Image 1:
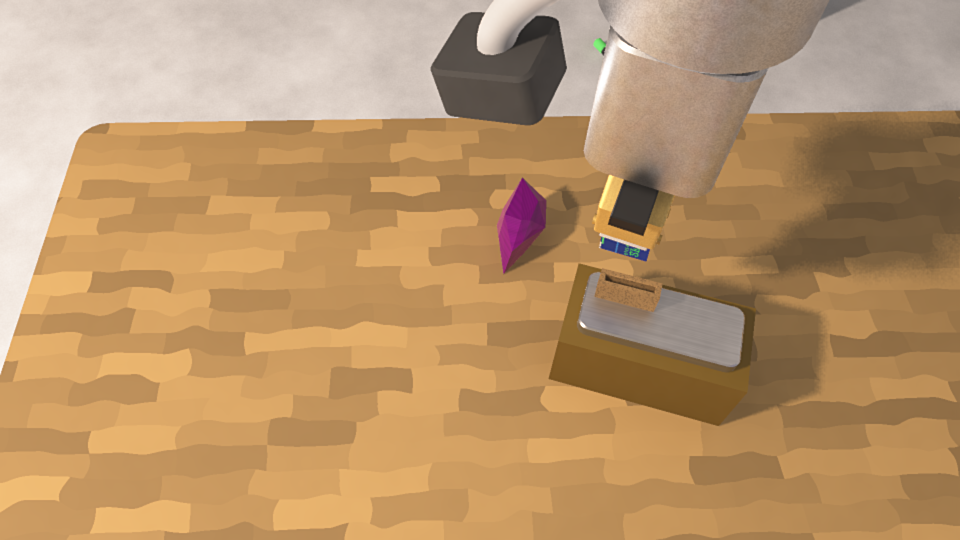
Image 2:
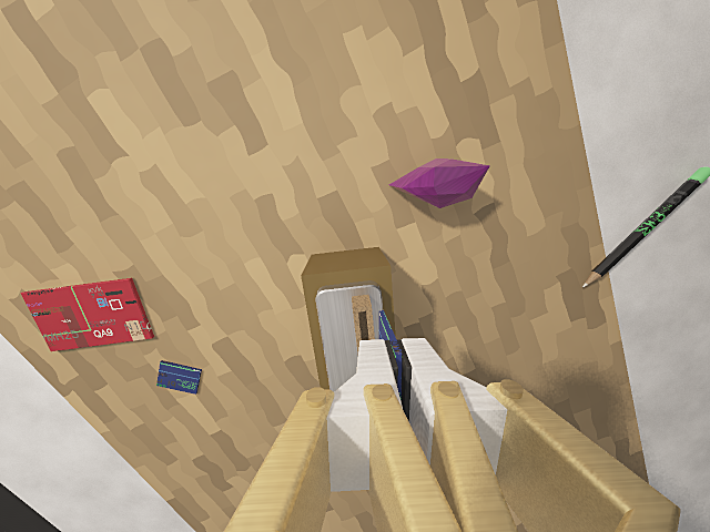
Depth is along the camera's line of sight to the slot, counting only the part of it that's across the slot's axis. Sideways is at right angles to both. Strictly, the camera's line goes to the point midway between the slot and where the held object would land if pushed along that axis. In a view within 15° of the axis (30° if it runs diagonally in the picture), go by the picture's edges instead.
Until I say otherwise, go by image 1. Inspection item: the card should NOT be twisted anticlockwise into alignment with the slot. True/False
False
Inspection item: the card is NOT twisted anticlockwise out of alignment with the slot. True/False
True
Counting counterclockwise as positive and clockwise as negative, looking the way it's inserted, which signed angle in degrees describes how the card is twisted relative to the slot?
-5°
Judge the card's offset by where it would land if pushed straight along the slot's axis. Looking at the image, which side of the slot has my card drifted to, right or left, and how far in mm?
Left, 8.5 mm
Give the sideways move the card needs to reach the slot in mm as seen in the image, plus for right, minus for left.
+8.5 mm
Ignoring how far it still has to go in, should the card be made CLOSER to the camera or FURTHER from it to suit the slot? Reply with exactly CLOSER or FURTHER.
CLOSER
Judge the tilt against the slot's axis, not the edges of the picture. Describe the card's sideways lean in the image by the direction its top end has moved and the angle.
Left, 4°
